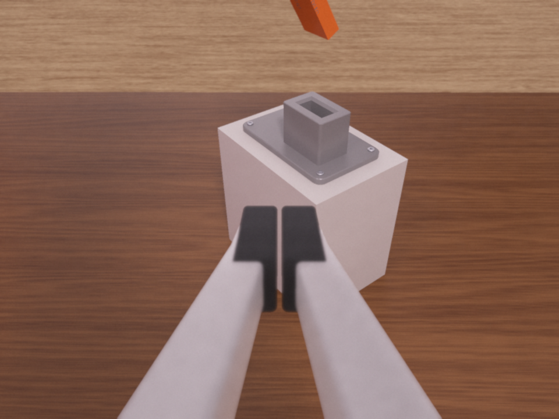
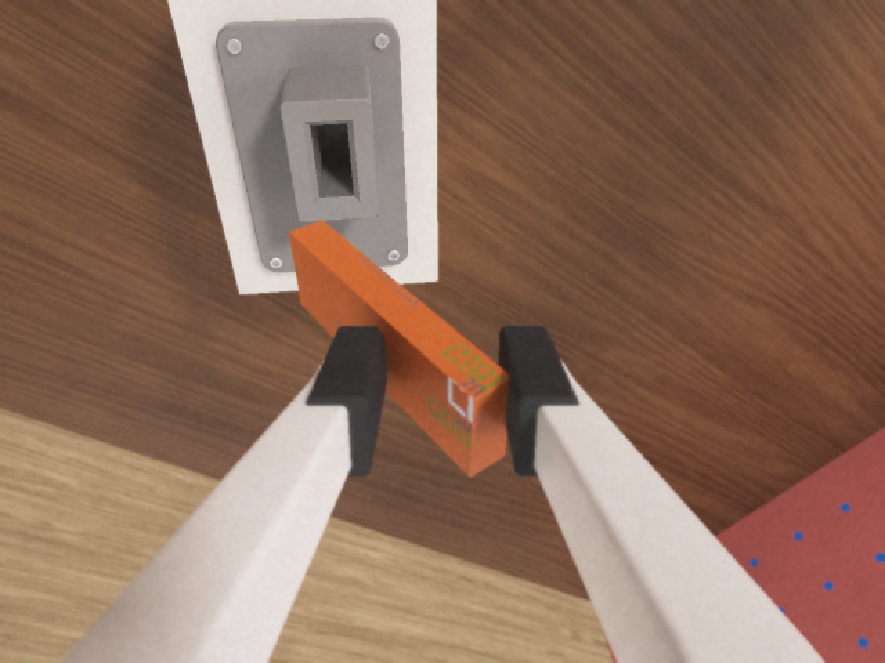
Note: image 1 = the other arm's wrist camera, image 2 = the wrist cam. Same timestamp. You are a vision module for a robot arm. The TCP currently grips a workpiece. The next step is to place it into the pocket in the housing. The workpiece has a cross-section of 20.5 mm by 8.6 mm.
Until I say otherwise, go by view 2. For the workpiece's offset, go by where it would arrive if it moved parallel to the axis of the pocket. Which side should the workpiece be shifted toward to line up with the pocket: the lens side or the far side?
the lens side
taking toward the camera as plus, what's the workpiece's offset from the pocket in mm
-5 mm
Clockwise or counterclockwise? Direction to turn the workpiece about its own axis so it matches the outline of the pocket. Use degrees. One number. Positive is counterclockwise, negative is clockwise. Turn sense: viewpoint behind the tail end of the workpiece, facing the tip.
0
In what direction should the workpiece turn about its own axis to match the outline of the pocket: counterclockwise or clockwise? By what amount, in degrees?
0°
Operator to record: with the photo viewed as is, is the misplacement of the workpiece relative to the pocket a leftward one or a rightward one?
Leftward
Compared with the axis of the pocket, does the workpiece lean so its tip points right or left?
left
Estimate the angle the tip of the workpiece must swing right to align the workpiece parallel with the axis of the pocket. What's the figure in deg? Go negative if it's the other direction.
30
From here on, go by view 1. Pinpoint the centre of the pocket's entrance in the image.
[316, 106]
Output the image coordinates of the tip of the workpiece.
[321, 29]
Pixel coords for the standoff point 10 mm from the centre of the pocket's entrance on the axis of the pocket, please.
[317, 91]
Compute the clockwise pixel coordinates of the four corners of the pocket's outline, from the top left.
[298, 102], [311, 97], [334, 111], [321, 116]
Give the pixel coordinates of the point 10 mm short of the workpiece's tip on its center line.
[315, 15]
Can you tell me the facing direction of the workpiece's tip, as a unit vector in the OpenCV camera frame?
[0.42, 0.47, 0.78]
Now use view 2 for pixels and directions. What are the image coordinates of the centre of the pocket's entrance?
[332, 164]
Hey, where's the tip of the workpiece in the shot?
[310, 263]
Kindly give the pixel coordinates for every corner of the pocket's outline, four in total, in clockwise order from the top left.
[309, 127], [347, 125], [354, 198], [319, 200]
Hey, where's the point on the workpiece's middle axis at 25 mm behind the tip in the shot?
[367, 315]
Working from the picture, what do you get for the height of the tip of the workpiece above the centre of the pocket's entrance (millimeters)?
44
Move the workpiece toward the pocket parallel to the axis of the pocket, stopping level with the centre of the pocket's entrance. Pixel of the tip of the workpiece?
[316, 179]
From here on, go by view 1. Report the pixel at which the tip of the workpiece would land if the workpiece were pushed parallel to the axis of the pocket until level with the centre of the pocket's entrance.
[318, 101]
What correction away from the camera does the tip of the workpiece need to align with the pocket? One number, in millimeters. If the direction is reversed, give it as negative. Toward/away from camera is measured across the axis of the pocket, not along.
-7
